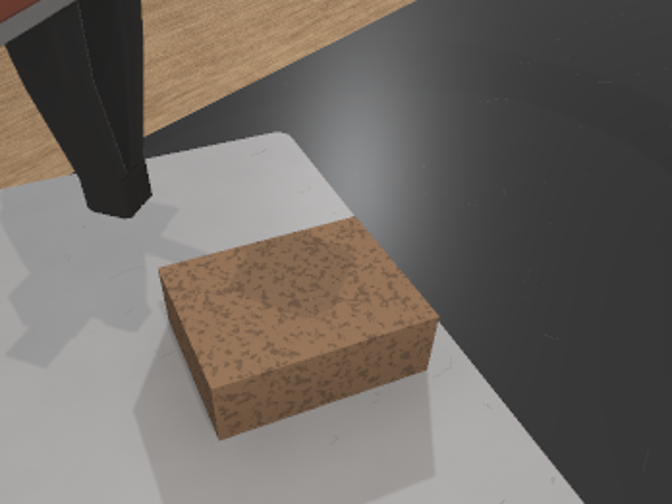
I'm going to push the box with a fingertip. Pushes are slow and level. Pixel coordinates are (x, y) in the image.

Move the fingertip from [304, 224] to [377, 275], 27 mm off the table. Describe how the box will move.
It slides, and turns clockwise by about 35° (seen from above).
